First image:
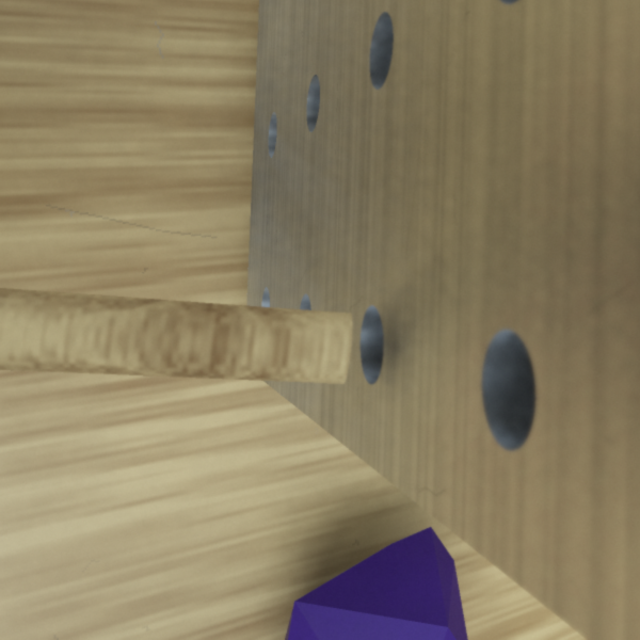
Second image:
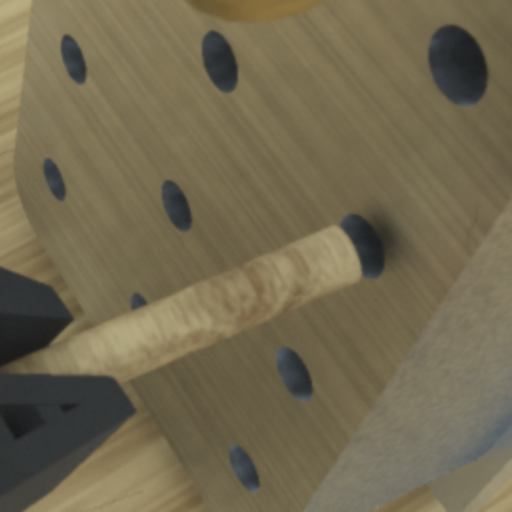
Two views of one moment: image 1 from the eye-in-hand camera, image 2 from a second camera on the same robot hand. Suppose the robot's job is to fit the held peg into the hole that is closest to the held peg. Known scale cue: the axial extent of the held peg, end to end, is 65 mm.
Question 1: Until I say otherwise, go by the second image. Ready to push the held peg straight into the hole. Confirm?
Not yet. Tilt the held peg's tail end 10 degrees nearer to the camera, pivoting on its leading end. Then slide it straight in.
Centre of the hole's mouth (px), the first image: (371, 344)
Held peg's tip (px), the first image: (346, 348)
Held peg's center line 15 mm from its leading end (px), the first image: (139, 336)
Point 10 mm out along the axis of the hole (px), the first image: (242, 349)
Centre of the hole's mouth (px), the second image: (361, 246)
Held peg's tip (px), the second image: (344, 253)
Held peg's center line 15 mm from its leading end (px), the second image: (196, 317)
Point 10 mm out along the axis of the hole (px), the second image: (270, 285)
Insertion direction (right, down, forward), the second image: [0.90, -0.37, 0.24]
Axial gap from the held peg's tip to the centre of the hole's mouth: 2.1 mm
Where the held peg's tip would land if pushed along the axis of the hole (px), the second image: (363, 245)
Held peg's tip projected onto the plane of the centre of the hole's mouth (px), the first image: (372, 347)
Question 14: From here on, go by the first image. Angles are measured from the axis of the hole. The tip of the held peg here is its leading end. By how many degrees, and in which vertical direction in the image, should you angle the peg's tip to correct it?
5° up
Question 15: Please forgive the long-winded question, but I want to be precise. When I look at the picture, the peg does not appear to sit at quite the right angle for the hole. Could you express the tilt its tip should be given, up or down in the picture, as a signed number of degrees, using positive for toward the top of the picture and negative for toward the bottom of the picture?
+5°
